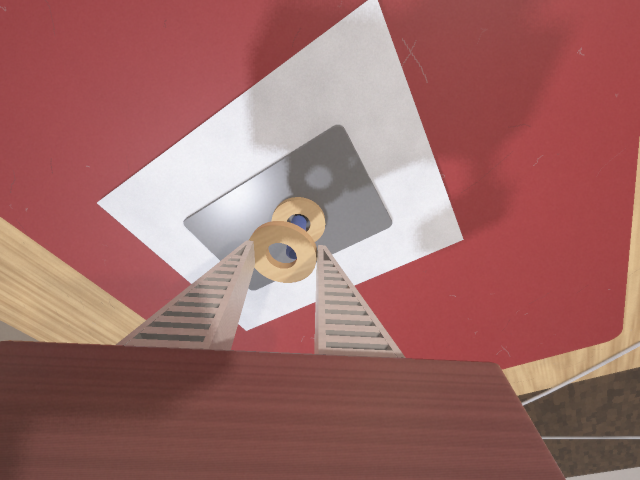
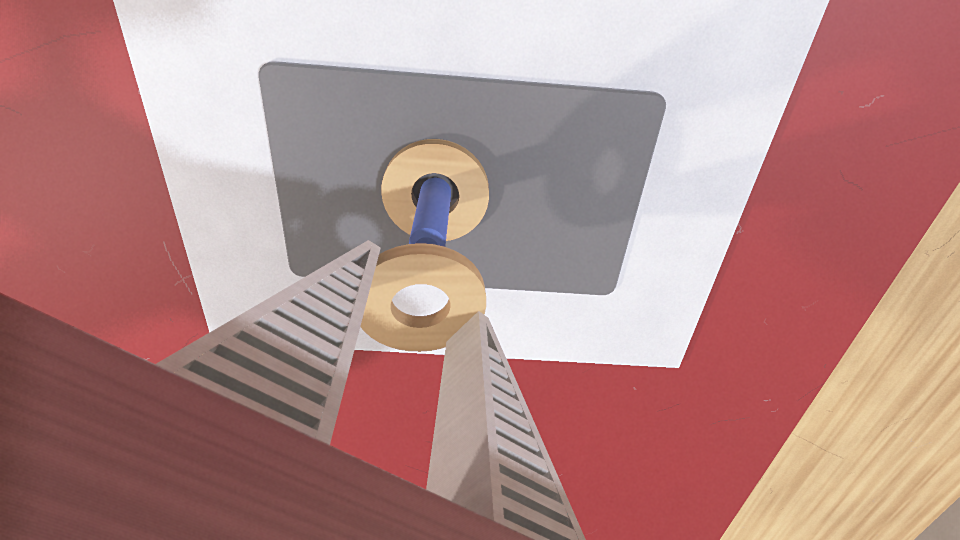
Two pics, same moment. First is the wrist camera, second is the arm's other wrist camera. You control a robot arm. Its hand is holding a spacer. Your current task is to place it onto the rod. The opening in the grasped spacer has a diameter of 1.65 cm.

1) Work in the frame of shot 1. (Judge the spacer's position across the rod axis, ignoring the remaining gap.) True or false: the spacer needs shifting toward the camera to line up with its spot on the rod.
False
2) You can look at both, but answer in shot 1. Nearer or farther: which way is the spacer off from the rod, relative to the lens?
Nearer
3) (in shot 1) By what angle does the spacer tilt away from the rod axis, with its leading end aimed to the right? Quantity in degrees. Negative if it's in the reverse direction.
+8
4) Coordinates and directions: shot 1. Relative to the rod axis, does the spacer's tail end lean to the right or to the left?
Left
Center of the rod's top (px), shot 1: [294, 254]
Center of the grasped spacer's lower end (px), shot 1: [283, 250]
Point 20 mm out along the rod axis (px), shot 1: [291, 277]
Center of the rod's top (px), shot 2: [426, 247]
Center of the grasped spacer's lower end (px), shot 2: [420, 295]
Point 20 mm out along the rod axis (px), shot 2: [419, 288]
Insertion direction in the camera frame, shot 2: [0.00, -0.56, 0.83]
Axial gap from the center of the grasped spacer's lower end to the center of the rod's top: 9 mm
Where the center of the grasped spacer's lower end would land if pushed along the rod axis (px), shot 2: [423, 276]
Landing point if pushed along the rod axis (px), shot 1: [285, 241]
